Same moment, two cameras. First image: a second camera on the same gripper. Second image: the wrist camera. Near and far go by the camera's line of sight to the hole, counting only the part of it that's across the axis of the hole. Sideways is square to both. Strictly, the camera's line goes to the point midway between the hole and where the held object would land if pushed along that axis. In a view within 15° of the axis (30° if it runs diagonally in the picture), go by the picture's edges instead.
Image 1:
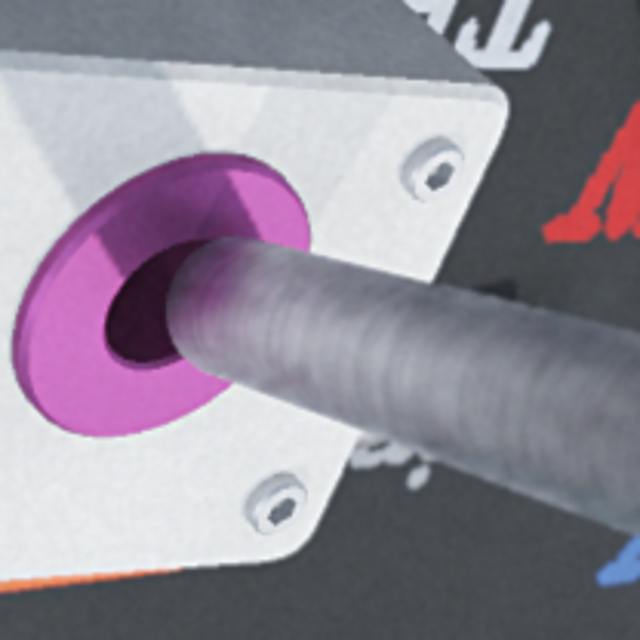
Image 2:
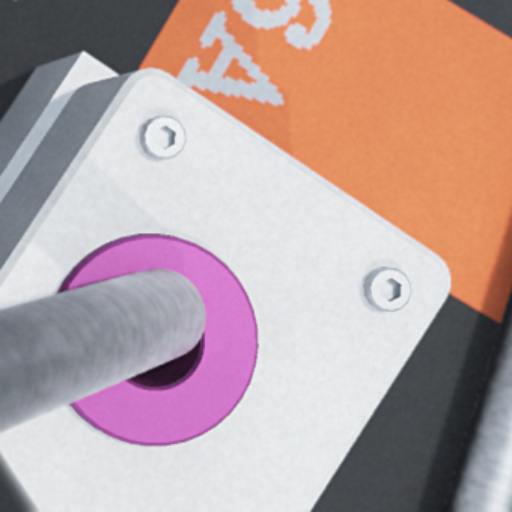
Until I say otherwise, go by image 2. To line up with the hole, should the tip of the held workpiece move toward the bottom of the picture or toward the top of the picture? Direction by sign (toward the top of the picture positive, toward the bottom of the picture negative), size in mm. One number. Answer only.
-2
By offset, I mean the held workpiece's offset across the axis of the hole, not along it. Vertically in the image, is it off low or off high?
High
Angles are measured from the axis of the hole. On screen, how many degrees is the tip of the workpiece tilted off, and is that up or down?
13°, up
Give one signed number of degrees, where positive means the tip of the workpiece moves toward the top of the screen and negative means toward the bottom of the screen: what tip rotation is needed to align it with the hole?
-13
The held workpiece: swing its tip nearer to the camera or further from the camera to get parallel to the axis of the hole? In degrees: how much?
nearer, 32 degrees
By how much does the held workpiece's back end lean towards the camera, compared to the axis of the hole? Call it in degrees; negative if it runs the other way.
32
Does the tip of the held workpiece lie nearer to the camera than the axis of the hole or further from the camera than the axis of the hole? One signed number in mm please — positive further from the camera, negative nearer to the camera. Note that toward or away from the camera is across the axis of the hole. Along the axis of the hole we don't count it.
-1
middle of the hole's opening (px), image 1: (173, 305)
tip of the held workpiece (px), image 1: (234, 306)
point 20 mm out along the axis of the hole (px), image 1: (357, 516)
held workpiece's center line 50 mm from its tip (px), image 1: (593, 418)
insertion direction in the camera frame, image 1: [-0.61, -0.46, 0.64]
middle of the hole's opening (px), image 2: (155, 340)
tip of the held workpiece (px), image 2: (160, 313)
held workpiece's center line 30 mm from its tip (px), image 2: (25, 360)
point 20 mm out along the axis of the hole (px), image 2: (224, 368)
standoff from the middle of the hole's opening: 2 mm
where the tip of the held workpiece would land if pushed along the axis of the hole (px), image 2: (153, 310)
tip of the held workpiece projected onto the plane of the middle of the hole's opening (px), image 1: (212, 282)
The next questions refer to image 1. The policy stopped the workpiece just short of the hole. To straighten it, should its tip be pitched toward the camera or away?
Its tip should be pitched toward the camera.
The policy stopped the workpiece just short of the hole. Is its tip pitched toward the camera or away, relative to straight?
Its tip is pitched away from the camera.
